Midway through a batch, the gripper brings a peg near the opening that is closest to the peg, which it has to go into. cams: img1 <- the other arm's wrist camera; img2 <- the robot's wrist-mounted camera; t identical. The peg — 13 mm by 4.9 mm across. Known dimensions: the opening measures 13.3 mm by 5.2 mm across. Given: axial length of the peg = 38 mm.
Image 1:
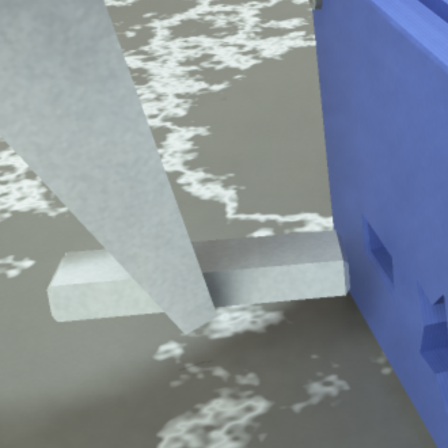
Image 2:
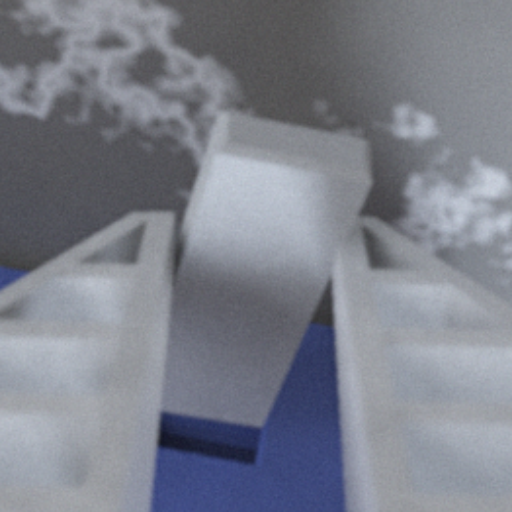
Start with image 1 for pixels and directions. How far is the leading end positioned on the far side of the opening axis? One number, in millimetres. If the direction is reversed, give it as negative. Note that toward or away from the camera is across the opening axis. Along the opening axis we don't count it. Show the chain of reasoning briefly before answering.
Image 1: leading end at [345, 261], opening at [377, 254]
Image 2: leading end at [198, 400], opening at [195, 427]
Let g be the gap along the axis, d the offset away from image 1's camera, and s the offset downward in image 1
s ≈ 0.0 mm
In image 1 it looks 4.5 mm out along the axis: 0.97 g + 0.22 d = 4.5
In image 2 it looks 0.0 mm across the axis (right is positive): 0.93 d - 0.37 s = 0.0
Solving: g = 4.6 mm, d = 0.0 mm
Final answer: 0.0
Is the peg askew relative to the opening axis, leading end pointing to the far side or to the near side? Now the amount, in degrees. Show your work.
If it were straight, the peg would be seen about 79° from end-on
It's seen about 87° from end-on
Its rear end leans 87 - 79 = 8° to the far side, so its leading end points to the near side
Final answer: 8° to the near side
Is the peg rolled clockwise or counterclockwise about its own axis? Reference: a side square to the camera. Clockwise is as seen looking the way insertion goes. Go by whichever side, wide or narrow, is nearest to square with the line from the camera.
Clockwise
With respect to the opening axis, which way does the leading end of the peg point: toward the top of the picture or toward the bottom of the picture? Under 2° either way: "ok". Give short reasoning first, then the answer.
Leading end at [345, 261]
30 mm back along its center line: [118, 280]
If it were straight, that would be at [120, 304]
The difference has a component of 24.0 px toward the top of the picture
At about 7.68 px/mm, that's 24.0 / 7.68 = 3.1 mm
Its rear end leans asin(3.1 / 30) = 6° that way, so its leading end points toward the bottom of the picture
Final answer: Down
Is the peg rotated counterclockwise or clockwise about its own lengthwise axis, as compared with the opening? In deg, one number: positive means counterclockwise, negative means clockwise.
9
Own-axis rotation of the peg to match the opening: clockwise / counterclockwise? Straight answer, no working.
Clockwise
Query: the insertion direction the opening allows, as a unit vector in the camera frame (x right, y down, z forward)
[0.94, -0.20, 0.29]
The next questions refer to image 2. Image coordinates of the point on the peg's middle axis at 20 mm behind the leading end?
[245, 276]
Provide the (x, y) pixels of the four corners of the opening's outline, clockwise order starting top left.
[137, 396], [263, 419], [255, 460], [126, 436]
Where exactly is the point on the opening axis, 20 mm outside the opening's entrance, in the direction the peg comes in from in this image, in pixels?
[206, 297]
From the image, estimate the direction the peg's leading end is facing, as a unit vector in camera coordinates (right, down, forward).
[-0.24, 0.68, 0.69]
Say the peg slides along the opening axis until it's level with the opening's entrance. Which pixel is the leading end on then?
[195, 427]
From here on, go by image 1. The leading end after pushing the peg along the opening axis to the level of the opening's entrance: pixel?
[377, 254]
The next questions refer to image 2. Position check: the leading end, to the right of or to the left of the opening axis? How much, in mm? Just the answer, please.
0.0 mm
